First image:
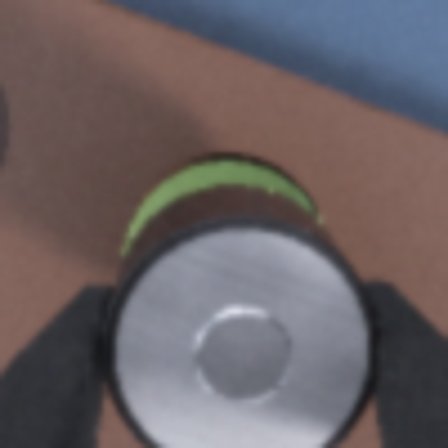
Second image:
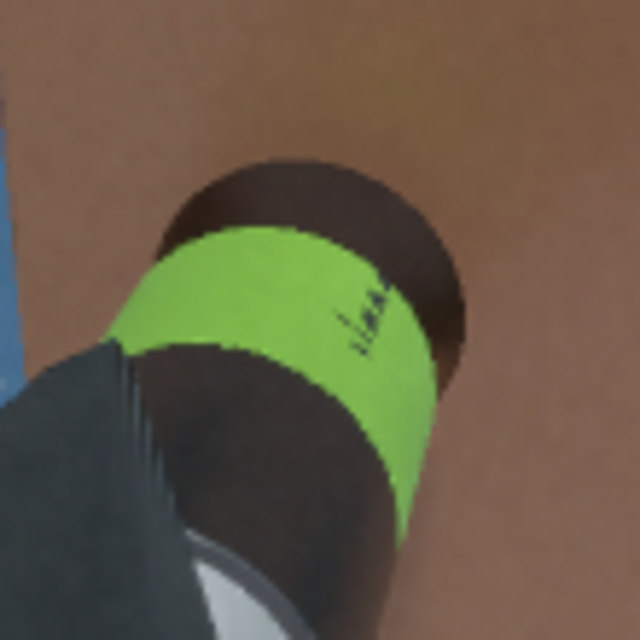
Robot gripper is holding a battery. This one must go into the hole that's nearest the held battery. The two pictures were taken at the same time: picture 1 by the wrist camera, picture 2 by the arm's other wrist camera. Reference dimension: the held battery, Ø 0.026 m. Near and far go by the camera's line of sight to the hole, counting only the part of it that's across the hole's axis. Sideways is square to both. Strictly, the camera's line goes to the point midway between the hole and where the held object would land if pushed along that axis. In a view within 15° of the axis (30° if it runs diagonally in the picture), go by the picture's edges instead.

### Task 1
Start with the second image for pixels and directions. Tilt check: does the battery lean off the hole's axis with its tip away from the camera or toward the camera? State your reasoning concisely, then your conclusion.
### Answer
If it were straight, the battery would be seen about 28° from end-on
It's seen about 25° from end-on
Its tail end leans 28 - 25 = 3° toward the camera, so its tip points away from the camera
=> Away
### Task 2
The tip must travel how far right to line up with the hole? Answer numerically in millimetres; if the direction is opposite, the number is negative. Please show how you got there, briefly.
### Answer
Tip at (271, 381), hole at (305, 309)
Gap along the axis ≈ 13.8 mm
Pushed straight in, it lands at (303, 309)
Its miss has a component of 1.8 px left
Scale that way ≈ 11.91 px/mm
Offset = 1.8 / 11.91 = 0.2 mm
=> 0.2
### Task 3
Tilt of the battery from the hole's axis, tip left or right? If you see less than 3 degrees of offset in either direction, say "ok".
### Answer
ok
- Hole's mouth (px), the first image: (226, 251)
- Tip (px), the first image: (226, 263)
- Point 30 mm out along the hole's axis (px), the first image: (225, 282)
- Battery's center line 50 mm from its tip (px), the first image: (242, 354)
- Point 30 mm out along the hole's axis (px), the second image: (229, 480)
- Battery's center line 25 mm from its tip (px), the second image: (208, 526)
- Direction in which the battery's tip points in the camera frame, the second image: [0.21, -0.24, 0.95]
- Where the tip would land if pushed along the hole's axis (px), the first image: (227, 250)
